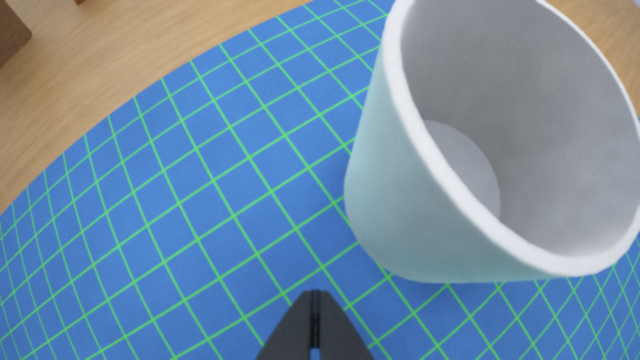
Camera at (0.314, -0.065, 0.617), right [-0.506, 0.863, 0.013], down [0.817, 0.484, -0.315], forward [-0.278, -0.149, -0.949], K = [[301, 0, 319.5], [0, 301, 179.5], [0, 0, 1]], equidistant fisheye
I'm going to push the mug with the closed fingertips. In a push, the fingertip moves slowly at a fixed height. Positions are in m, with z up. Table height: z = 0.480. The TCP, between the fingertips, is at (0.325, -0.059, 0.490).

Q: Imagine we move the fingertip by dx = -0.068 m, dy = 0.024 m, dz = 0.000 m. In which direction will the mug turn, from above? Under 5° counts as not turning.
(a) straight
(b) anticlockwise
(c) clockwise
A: a
